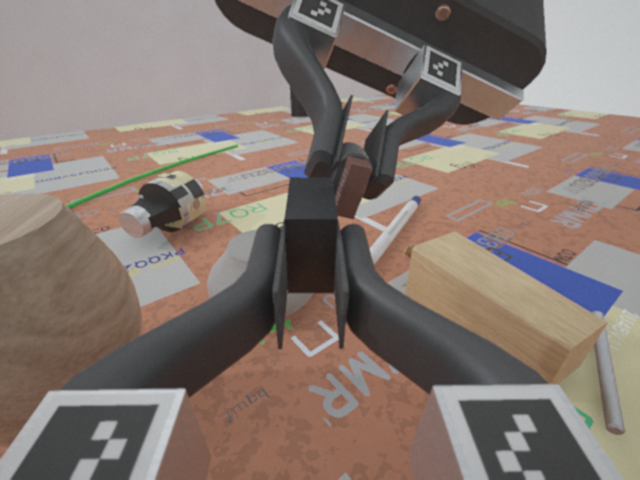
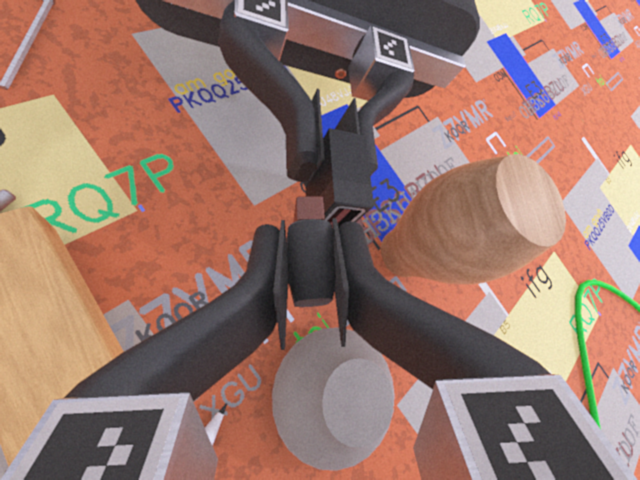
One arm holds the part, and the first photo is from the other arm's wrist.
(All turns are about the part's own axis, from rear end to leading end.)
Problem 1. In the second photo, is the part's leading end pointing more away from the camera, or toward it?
away
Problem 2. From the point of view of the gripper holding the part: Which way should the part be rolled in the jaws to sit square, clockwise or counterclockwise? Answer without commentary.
counterclockwise
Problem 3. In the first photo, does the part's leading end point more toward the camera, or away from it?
toward
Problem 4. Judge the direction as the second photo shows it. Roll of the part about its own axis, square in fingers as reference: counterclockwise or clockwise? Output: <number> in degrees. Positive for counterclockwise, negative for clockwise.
-5.9
